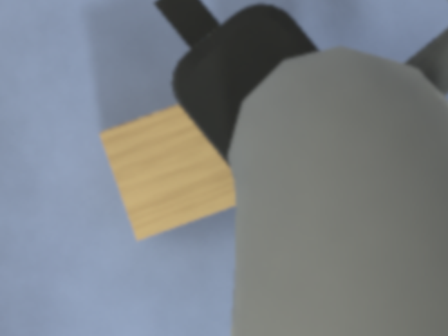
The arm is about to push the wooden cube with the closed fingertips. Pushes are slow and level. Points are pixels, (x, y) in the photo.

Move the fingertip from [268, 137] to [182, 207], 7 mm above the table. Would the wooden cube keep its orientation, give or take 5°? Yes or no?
No
